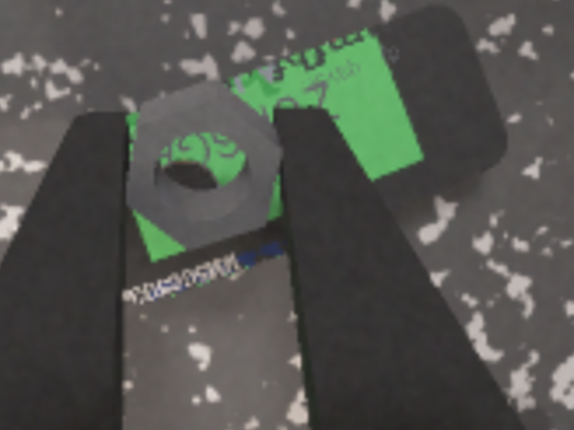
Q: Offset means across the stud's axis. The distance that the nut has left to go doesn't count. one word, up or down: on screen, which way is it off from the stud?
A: up

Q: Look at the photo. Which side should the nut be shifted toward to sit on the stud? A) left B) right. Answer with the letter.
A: A

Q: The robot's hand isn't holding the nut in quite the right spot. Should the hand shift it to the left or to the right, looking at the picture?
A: It should shift it to the left.

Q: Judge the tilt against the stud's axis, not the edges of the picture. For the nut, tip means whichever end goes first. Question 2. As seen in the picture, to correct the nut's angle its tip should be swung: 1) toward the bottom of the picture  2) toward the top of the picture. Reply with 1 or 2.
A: 1

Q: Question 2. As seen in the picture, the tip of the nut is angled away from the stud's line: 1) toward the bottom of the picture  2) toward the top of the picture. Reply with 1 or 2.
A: 2

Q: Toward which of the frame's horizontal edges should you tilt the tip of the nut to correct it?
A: Toward the bottom edge
